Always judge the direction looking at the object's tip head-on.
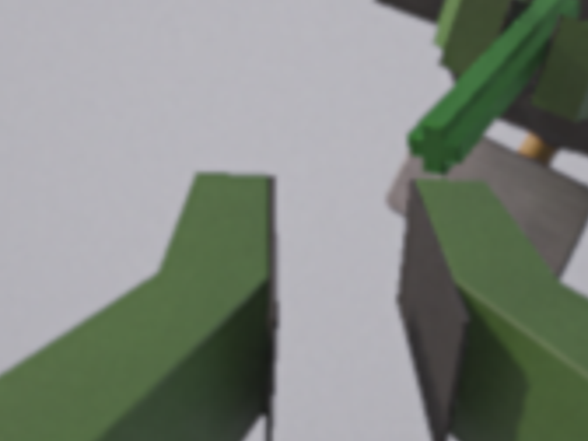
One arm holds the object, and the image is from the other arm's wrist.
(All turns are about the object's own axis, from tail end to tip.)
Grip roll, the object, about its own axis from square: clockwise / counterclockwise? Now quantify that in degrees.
counterclockwise, 14°
